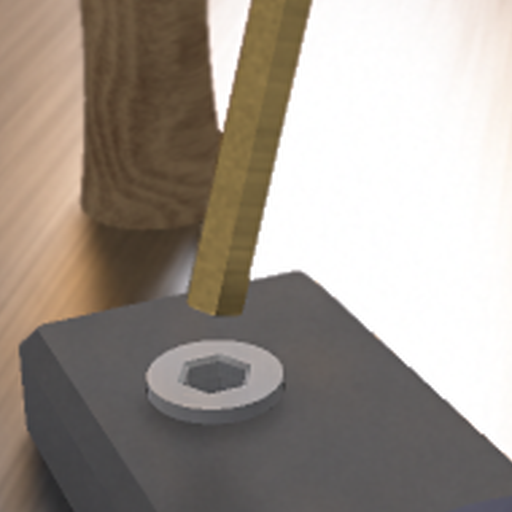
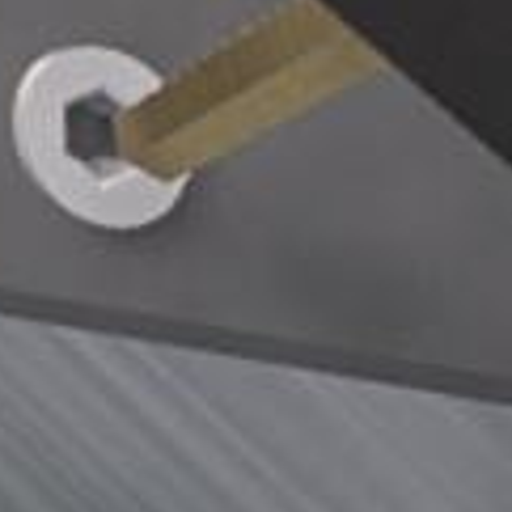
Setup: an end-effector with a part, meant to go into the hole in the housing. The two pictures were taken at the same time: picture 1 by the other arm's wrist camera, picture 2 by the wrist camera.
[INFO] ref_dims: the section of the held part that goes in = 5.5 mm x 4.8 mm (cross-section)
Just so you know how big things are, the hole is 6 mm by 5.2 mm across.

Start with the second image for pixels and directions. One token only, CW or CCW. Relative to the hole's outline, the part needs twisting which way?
CW
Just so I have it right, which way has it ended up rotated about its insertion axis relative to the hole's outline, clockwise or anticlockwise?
Anticlockwise
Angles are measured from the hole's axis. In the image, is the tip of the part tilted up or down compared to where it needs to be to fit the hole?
down
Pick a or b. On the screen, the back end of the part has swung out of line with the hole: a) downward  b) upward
b
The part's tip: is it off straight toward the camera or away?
Away, by 3.9°.
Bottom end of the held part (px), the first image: [213, 307]
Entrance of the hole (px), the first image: [214, 373]
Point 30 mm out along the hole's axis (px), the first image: [199, 45]
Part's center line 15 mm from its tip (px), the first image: [250, 138]
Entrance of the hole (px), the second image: [106, 136]
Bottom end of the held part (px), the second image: [152, 141]
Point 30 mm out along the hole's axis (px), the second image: [367, 179]
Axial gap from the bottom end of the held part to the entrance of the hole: 6.4 mm
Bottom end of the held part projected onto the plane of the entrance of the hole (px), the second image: [106, 134]
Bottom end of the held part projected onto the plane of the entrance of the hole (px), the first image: [216, 373]
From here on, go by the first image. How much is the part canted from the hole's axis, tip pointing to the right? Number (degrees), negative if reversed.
-14.5
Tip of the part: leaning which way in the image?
Left
